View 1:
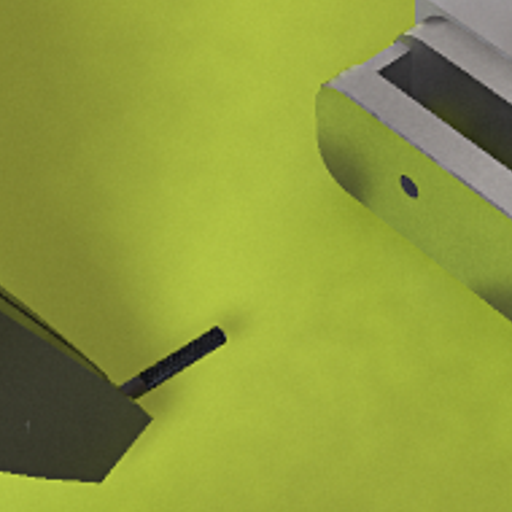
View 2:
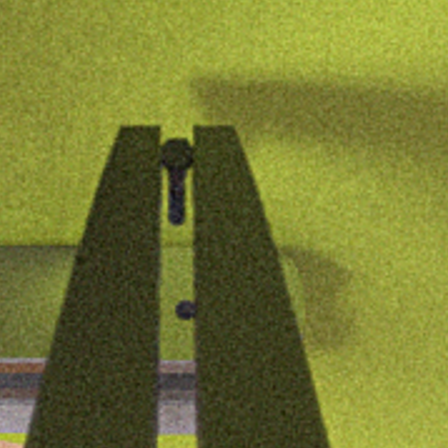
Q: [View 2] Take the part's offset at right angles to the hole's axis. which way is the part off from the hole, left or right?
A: left
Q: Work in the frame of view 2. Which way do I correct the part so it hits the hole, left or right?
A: right
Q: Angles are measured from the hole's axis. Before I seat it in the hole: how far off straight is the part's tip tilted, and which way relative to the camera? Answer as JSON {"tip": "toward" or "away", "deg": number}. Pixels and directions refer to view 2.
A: {"tip": "away", "deg": 6}
